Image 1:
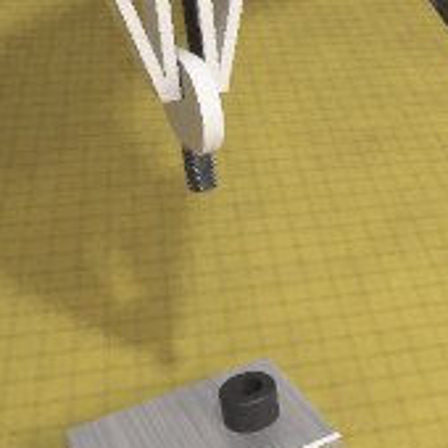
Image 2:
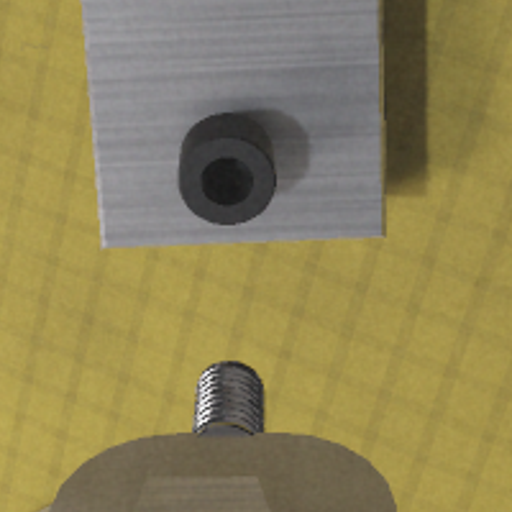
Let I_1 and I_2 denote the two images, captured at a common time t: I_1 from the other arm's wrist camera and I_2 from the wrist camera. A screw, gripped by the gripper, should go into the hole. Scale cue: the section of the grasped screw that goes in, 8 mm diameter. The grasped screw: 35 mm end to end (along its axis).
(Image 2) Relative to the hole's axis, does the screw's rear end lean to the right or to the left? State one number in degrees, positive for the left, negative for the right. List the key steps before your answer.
Tip at [230, 389]
10 mm back along its center line: [227, 444]
If it were straight, that would be at [230, 445]
The difference has a component of 3.4 px to the left
At about 9.4 px/mm, that's 3.4 / 9.4 = 0.4 mm
Its rear end leans asin(0.4 / 10) = 2° that way, so its tip points to the right
Answer: 2
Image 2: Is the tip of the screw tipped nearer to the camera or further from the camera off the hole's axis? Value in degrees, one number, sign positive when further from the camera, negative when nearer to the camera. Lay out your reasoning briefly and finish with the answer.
If it were straight, the screw would be seen about 35° from end-on
It's seen about 34° from end-on
Its rear end leans 35 - 34 = 1° nearer to the camera, so its tip points further from the camera
Answer: 1
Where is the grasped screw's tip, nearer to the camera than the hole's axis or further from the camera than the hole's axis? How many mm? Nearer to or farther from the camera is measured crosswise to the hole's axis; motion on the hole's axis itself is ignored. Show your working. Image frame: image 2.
Image 2: tip at [230, 389], hole at [226, 181]
Image 1: tip at [203, 187], hole at [247, 386]
Let g be the gap along the axis, d the offset away from image 2's camera, and s the offset to the right in image 2
s ≈ 0.5 mm
In image 2 it looks 23.3 mm out along the axis: 0.43 g + 0.9 d = 23.3
In image 1 it looks 50.6 mm out along the axis: 0.84 g + 0.14 d + 0.52 s = 50.6
Solving: g = 60.4 mm, d = -3.0 mm
Answer: Nearer, 3.0 mm
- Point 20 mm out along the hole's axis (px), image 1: [237, 323]
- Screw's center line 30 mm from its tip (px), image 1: [184, 73]
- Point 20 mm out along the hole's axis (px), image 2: [226, 242]
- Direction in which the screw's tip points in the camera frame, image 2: [0.05, -0.25, 0.97]
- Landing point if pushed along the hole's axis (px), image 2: [230, 162]
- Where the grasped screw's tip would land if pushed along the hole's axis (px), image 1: [235, 389]
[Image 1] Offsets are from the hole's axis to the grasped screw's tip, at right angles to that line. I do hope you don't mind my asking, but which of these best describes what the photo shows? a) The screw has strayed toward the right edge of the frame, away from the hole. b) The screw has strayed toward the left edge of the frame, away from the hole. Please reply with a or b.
b
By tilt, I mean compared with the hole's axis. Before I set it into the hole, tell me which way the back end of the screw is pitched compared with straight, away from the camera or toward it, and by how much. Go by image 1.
Toward the camera by 2°
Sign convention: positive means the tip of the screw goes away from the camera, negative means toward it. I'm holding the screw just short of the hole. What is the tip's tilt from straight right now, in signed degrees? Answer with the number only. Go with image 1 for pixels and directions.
2
